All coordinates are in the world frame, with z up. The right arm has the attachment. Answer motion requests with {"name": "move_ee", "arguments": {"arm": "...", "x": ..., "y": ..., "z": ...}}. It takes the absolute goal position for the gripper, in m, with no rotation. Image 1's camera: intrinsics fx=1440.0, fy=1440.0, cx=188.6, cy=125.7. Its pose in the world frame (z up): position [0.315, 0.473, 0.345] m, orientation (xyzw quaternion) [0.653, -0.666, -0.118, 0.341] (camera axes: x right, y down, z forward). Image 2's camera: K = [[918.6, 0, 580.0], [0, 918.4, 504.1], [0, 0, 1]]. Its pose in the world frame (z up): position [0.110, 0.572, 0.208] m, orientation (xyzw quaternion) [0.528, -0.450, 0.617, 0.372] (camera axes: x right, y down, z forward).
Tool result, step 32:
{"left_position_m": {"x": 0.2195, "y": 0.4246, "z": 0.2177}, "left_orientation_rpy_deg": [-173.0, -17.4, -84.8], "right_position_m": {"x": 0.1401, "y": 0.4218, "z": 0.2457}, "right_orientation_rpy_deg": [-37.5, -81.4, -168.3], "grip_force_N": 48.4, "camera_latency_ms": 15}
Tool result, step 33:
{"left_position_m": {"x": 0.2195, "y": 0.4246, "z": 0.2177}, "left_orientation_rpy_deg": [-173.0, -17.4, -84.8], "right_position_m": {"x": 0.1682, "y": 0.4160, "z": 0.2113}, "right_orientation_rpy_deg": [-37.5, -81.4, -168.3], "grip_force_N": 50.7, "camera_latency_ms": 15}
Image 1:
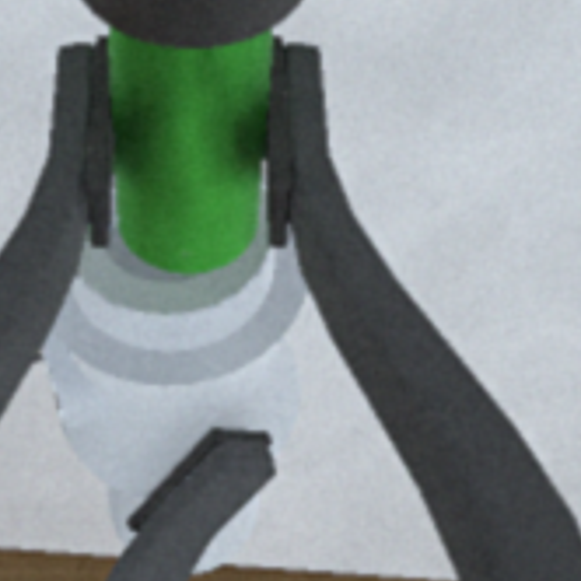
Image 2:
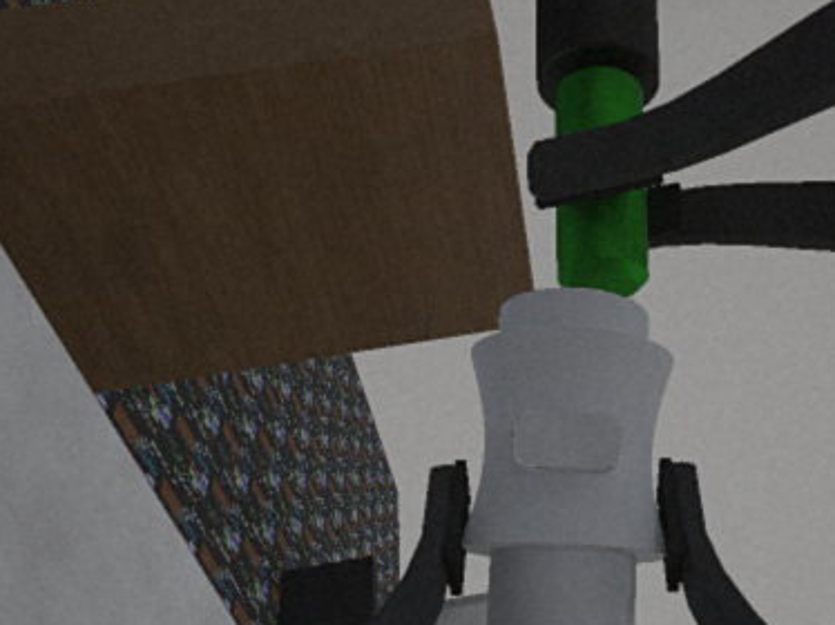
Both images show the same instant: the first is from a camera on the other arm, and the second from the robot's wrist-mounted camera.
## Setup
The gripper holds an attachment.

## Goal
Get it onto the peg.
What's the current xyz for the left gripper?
{"x": 0.2195, "y": 0.4246, "z": 0.2177}

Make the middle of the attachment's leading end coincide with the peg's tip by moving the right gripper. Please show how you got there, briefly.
Now at {"x": 0.1682, "y": 0.4160, "z": 0.2113}
Move by {"x": 0.0047, "y": -0.0001, "z": 0.0062}
x: 0.1682 + 0.0047 = 0.1729
y: 0.4160 - 0.0001 = 0.4159
z: 0.2113 + 0.0062 = 0.2175
=> {"name": "move_ee", "arguments": {"arm": "right", "x": 0.1729, "y": 0.4159, "z": 0.2175}}
